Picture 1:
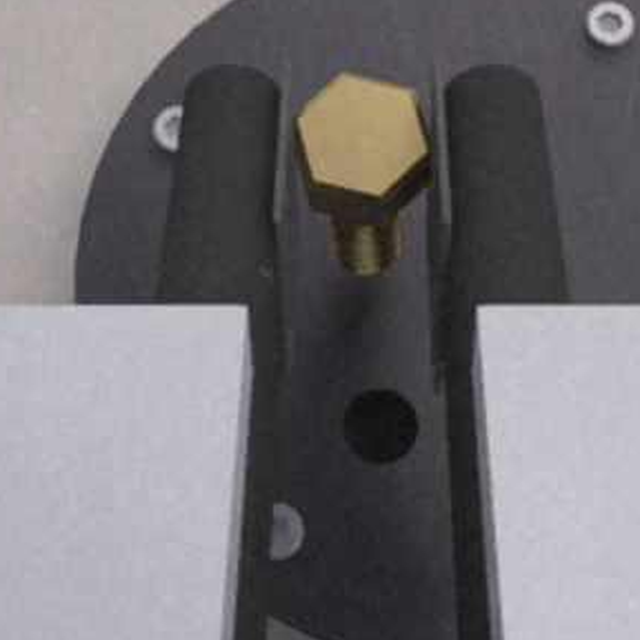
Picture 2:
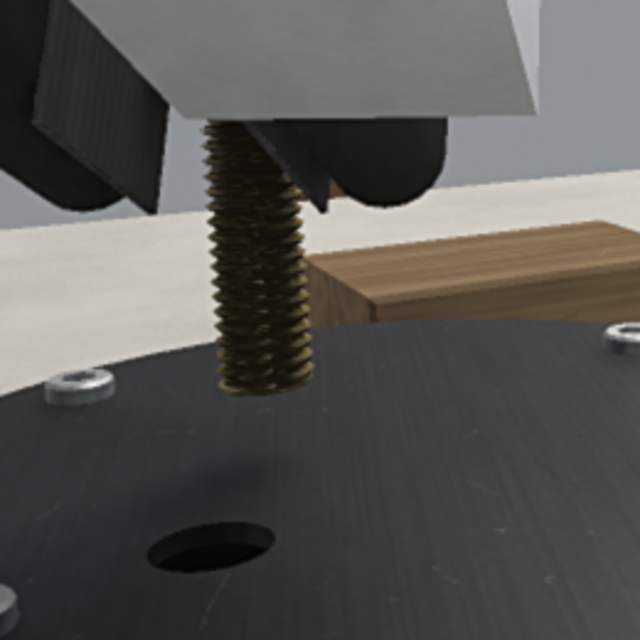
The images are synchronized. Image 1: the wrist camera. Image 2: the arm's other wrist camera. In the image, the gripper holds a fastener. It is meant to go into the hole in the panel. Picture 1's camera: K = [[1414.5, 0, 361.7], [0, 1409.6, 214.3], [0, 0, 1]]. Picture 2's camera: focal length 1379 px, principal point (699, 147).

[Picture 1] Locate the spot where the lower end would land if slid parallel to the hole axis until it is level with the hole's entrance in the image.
(366, 258)

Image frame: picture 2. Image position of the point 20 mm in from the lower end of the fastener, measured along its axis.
(250, 152)

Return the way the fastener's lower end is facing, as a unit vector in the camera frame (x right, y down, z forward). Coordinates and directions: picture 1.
[0.02, 0.33, 0.94]

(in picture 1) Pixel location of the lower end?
(367, 243)

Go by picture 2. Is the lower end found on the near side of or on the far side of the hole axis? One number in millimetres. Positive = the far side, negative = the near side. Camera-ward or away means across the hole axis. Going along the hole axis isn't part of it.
19.7

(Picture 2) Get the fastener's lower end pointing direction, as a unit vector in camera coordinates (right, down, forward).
[0.03, 0.99, 0.13]

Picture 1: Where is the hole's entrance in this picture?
(380, 426)

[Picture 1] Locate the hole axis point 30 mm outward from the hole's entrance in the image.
(384, 367)

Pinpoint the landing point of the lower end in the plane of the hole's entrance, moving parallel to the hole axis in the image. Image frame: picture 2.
(270, 449)

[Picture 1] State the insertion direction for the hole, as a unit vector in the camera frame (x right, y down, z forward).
[0.00, 0.33, 0.94]

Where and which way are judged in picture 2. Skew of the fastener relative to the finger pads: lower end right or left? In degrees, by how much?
Right, 1.0°

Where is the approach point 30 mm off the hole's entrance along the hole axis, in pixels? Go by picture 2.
(187, 132)

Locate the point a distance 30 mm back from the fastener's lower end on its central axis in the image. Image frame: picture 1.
(362, 144)

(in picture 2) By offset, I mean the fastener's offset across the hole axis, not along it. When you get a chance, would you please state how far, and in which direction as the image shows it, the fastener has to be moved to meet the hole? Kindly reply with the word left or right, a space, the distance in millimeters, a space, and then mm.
left 4.7 mm

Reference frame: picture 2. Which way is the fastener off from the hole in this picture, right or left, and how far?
Right, 4.7 mm

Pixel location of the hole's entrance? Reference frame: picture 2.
(211, 546)

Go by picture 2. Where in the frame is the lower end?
(266, 383)

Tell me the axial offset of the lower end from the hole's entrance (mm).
5.8 mm

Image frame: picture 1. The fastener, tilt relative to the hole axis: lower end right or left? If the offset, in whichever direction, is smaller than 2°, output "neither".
neither
